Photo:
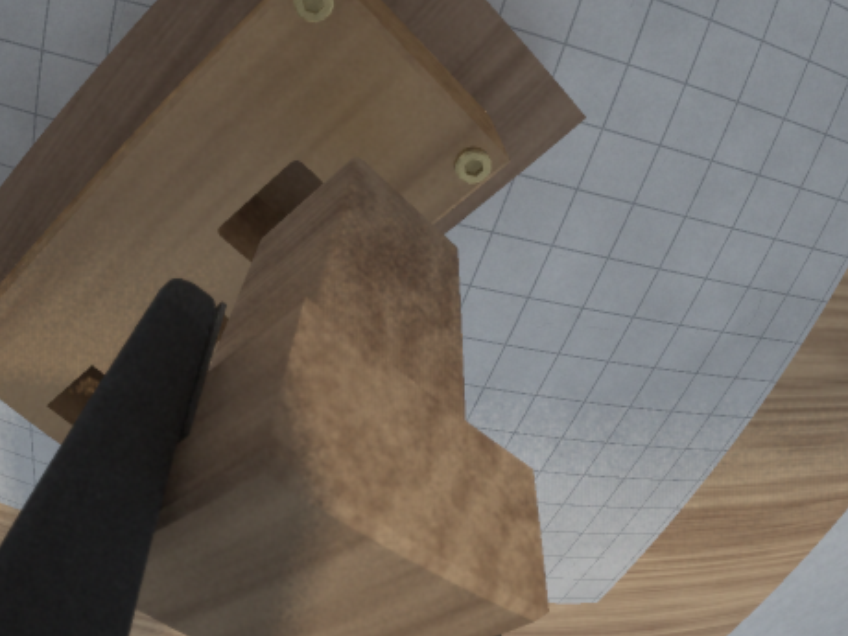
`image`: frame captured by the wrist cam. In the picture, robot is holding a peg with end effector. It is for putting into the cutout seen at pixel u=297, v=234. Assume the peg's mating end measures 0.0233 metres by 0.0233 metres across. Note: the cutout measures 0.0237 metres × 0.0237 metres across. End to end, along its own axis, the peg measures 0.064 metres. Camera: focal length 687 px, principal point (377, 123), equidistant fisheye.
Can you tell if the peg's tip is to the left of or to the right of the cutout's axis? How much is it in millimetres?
11 mm right

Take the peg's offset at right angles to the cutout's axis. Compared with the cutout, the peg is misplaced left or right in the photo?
Right

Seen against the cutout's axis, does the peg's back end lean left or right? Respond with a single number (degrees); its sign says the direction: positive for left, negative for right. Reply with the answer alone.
5

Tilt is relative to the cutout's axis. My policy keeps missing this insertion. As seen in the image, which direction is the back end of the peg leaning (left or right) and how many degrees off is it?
Left, 5 degrees

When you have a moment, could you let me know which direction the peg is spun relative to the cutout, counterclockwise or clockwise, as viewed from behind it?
Counterclockwise

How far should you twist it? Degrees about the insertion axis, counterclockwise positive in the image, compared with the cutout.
-2

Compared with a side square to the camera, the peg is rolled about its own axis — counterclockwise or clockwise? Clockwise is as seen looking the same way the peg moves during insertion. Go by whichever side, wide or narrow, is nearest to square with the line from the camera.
clockwise

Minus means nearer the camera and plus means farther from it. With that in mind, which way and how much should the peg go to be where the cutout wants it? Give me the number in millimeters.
+13 mm

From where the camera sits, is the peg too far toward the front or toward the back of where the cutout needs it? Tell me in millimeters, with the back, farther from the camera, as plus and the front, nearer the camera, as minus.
-13 mm

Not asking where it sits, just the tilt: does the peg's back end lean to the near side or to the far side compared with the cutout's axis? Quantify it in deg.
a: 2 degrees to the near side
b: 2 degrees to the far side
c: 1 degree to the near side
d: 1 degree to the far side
b

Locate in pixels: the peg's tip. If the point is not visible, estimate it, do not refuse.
(358, 243)

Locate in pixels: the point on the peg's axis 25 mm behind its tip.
(340, 345)

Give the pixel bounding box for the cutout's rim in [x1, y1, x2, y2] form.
[214, 157, 382, 302]

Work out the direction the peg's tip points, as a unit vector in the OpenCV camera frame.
[0.07, -0.38, 0.92]

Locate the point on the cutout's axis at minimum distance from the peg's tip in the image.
(286, 300)
